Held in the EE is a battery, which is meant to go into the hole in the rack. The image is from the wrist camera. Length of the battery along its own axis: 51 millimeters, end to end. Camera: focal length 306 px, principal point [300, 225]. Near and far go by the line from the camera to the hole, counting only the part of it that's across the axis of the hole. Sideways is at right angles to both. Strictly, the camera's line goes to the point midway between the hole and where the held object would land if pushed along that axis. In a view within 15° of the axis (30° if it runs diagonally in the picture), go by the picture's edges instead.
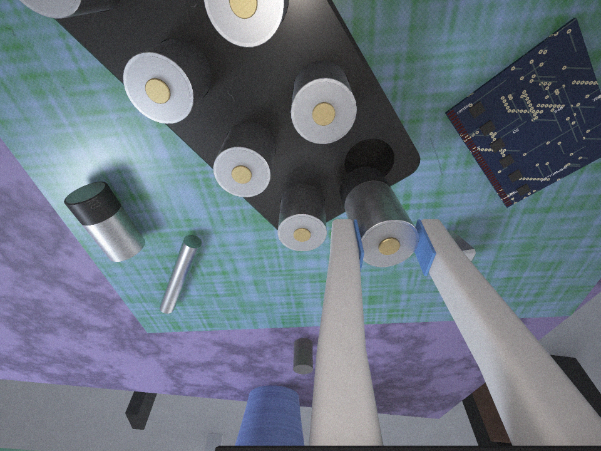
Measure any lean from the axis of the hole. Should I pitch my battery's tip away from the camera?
No.

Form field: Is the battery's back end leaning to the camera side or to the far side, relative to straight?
The back end leans 1.7° to the camera side.

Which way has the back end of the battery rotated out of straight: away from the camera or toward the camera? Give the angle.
Toward the camera, 1.7°

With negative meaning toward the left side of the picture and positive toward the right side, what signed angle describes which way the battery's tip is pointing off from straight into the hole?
-5.3°

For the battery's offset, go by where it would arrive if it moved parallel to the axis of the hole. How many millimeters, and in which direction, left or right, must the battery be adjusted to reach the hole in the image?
7.3 mm, right

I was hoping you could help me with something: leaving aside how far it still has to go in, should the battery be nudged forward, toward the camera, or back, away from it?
forward

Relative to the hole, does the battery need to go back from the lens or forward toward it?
Forward toward the lens, 11.8 mm.
